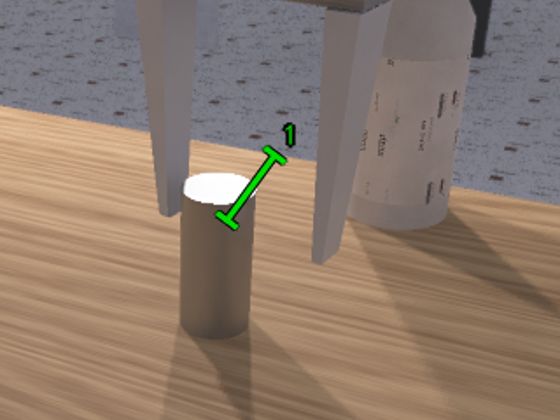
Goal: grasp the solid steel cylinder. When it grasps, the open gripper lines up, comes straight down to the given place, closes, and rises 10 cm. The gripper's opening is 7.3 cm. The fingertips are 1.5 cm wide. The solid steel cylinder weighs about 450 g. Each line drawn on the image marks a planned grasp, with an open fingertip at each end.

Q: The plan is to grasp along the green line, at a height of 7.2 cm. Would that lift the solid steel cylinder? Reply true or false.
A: false
